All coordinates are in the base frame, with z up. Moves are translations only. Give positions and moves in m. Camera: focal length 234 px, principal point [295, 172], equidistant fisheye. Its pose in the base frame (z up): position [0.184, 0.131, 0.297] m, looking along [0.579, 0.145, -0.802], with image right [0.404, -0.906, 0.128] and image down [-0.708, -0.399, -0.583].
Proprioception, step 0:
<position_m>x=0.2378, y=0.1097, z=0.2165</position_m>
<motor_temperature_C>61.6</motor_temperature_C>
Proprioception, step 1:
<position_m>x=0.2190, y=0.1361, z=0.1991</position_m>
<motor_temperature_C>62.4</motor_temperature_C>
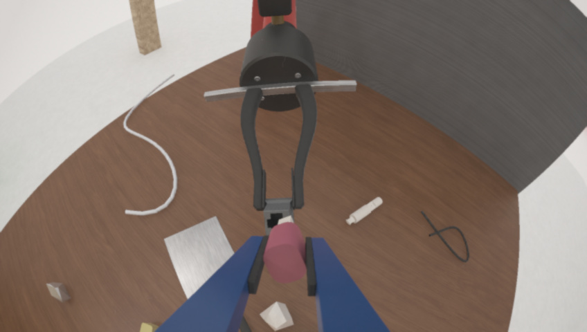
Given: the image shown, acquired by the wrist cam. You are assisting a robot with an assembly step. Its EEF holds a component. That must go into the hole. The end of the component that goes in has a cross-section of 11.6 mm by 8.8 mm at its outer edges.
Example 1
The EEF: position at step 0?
x=0.2378, y=0.1097, z=0.2165
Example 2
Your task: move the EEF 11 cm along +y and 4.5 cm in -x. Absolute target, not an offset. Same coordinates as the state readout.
x=0.1740, y=0.2461, z=0.1991
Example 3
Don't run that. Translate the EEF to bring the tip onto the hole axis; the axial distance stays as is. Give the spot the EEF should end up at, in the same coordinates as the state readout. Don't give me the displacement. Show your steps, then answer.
Now at x=0.2190, y=0.1361, z=0.1991
Move by x=-0.0037, y=0.0060, z=-0.0019
x: 0.2190 - 0.0037 = 0.2153
y: 0.1361 + 0.0060 = 0.1421
z: 0.1991 - 0.0019 = 0.1972
Final answer: x=0.2153, y=0.1421, z=0.1972
